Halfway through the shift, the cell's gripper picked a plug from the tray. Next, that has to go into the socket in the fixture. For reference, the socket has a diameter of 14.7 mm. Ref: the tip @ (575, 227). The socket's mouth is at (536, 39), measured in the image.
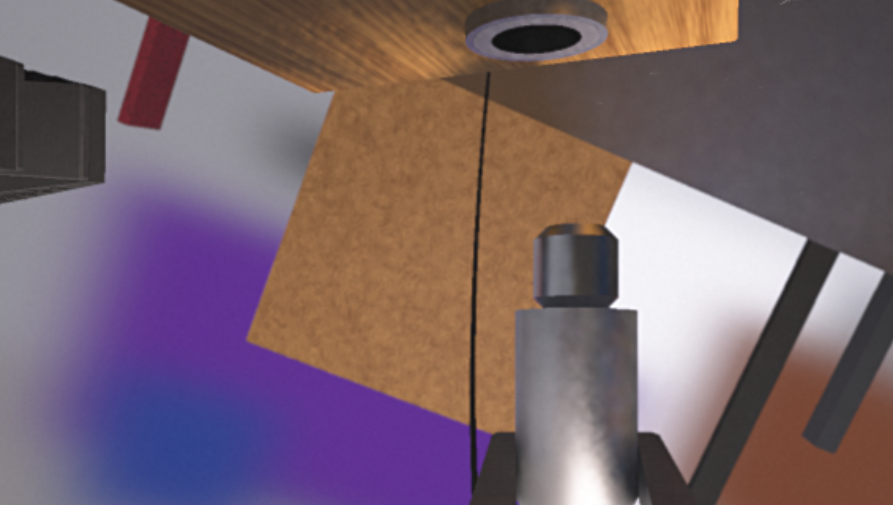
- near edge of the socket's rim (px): (534, 24)
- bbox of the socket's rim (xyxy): [491, 23, 581, 53]
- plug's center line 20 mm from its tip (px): (576, 346)
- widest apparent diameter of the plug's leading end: 60 px
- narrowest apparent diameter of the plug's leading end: 9 px
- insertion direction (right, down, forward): [-0.04, -1.00, -0.06]
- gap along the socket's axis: 30.2 mm
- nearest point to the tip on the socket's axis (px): (542, 227)
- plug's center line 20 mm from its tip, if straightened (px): (579, 346)
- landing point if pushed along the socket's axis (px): (570, 44)
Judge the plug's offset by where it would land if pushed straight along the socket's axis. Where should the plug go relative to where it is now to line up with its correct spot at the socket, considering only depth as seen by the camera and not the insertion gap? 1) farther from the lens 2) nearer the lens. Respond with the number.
2
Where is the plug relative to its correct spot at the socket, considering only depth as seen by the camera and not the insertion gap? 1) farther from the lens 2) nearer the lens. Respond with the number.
1
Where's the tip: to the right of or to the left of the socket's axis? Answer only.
right
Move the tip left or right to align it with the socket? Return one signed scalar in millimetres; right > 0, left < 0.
-5.5
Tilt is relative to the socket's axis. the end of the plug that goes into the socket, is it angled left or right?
right
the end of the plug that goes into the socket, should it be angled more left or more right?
left
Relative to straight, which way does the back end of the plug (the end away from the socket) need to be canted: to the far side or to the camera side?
Far side
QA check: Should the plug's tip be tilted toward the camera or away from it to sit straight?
The tip should be tilted 4.1° toward the camera.
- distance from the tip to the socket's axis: 6.6 mm
